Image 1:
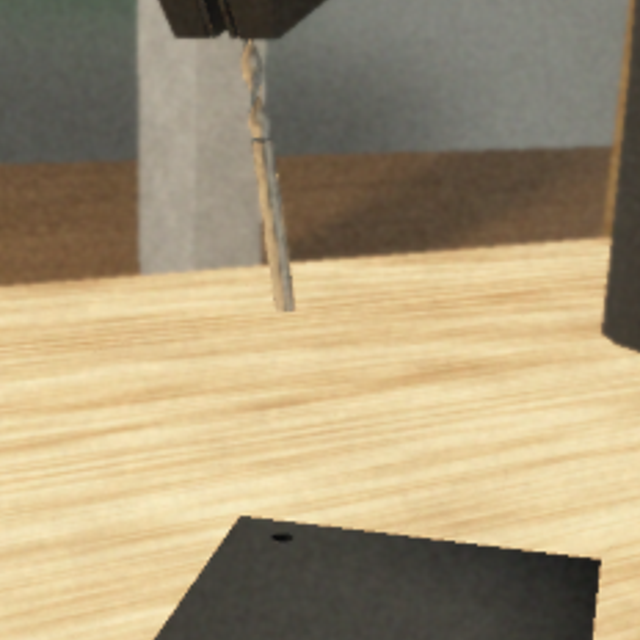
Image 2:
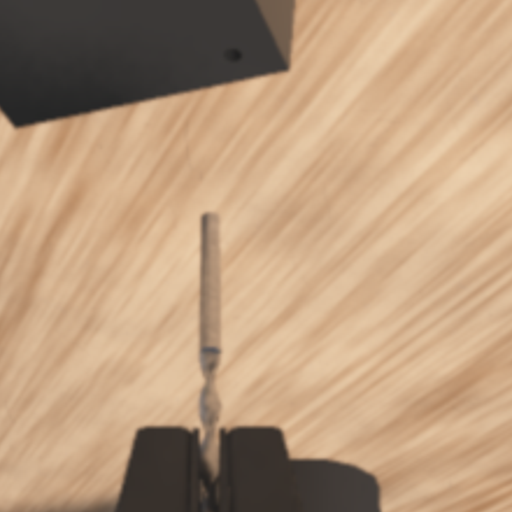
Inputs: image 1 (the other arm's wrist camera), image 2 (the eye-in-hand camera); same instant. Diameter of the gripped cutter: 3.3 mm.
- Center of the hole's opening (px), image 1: (282, 537)
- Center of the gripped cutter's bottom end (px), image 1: (285, 311)
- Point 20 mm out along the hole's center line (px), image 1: (286, 425)
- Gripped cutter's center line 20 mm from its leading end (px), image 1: (268, 184)
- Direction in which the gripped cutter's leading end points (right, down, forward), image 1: [0.06, 0.89, 0.46]
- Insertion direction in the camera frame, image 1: [-0.10, 0.91, 0.40]
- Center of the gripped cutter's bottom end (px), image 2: (210, 216)
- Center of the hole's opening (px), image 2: (232, 55)
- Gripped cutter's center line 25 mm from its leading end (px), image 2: (210, 343)
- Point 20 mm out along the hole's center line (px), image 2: (222, 132)
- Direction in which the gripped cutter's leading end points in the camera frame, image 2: [0.00, -0.65, 0.76]
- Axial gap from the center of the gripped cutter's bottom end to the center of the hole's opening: 39.4 mm
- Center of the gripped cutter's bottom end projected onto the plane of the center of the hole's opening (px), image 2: (232, 51)
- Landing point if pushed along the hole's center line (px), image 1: (278, 539)
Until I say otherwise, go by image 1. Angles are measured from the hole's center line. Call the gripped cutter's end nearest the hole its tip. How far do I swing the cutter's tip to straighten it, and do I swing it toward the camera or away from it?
2°, toward the camera
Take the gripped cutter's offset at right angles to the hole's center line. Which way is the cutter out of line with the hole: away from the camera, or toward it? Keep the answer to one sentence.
It is out of line toward the camera.
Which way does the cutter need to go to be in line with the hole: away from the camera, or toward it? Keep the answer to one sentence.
It needs to go away from the camera.
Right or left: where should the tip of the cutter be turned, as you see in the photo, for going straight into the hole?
left
